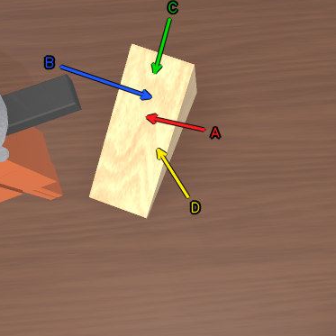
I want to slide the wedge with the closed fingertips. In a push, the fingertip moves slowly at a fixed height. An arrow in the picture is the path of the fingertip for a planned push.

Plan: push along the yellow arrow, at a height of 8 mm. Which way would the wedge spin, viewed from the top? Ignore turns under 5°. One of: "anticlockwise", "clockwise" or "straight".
clockwise
